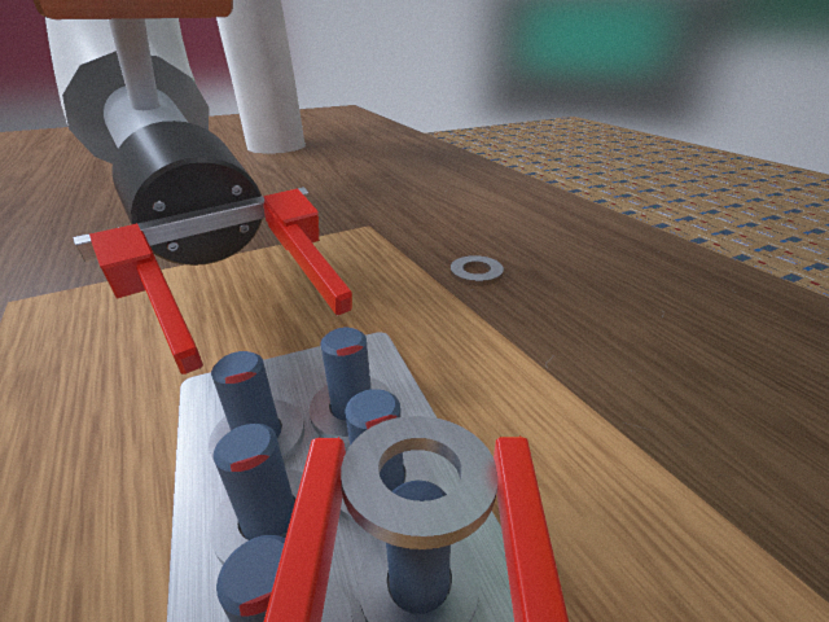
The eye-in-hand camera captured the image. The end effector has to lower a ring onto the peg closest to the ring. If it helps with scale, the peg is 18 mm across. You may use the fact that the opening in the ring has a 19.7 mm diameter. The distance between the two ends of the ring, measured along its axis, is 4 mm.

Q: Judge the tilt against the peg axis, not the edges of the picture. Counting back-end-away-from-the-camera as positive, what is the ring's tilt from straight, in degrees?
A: 7 degrees
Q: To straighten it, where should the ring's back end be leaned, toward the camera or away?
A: It should be leaned toward the camera.
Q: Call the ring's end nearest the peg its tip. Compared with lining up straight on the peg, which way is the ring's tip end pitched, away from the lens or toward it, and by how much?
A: Toward the lens, 7°
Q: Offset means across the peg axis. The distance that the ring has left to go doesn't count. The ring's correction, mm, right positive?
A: -1 mm
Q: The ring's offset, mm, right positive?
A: 1 mm
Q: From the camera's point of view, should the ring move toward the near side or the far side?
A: Toward the far side.
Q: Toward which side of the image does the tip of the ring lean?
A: Left
